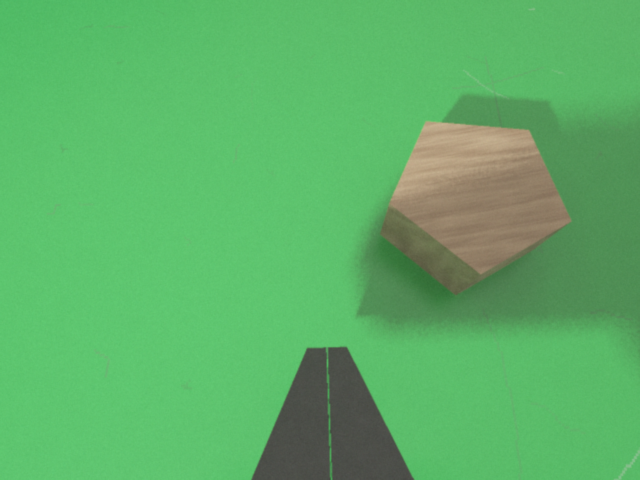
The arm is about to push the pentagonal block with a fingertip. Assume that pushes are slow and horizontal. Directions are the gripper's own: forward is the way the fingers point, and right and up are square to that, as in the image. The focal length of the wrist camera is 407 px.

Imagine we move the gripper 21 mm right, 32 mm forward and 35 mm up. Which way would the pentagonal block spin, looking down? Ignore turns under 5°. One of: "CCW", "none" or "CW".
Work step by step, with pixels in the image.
The push goes from (327, 358) to (393, 193).
In the image, it goes mostly up.
The center of mass is at (466, 204). Projected to the push's height, it's at (472, 195).
The push's line passes left of the center of mass.
Pushing up, left of the center of mass, turns it clockwise.
Answer: CW
